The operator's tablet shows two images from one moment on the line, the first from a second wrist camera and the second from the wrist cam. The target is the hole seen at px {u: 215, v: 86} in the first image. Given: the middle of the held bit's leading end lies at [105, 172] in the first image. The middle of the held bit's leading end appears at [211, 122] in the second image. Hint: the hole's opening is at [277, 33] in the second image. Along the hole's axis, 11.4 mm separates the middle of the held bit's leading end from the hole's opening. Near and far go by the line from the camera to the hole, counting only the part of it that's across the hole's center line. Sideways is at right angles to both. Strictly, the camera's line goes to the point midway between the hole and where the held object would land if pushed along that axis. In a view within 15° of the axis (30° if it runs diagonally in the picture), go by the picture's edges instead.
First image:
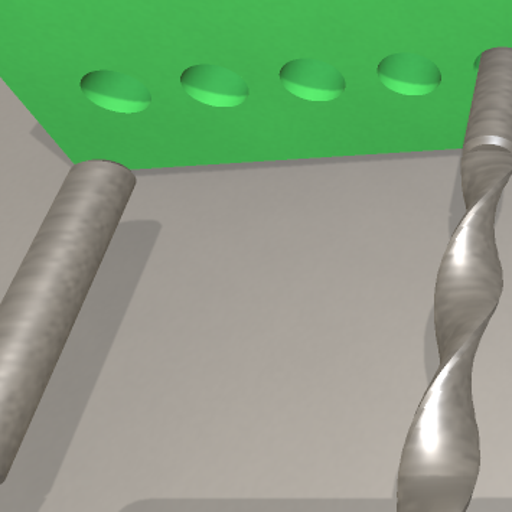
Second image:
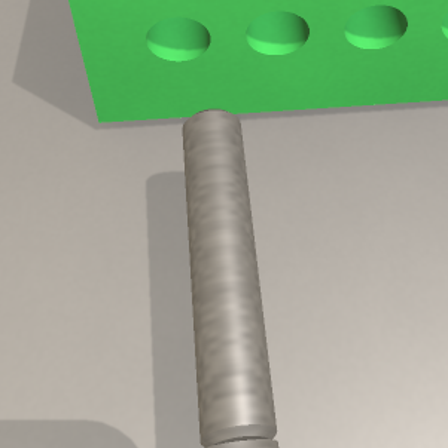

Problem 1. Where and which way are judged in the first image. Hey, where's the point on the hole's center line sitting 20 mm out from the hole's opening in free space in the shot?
[138, 227]
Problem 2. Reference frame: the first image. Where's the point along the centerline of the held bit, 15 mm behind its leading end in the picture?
[44, 301]
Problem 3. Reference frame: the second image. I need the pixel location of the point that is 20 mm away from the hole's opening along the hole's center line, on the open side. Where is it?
[292, 179]
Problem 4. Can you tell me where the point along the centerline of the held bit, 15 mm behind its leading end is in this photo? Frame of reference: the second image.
[222, 254]
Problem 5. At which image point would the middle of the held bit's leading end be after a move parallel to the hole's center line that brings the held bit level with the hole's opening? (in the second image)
[210, 45]
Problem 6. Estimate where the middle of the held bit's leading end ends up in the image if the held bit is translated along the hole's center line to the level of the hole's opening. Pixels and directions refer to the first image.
[151, 97]
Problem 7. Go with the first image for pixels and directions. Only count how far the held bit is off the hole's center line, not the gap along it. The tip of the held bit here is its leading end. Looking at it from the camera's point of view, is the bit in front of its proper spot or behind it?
behind
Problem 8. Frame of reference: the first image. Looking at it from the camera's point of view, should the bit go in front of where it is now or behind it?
front
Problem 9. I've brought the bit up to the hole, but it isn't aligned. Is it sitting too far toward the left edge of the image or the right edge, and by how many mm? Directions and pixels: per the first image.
The left edge, 5.4 mm
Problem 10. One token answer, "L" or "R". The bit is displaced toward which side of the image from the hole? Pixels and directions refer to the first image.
L
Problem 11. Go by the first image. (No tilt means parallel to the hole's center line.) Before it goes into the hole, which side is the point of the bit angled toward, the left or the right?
It's angled toward the left.
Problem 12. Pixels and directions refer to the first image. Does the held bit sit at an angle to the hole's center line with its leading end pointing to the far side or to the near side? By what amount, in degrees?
0.8 degrees to the near side
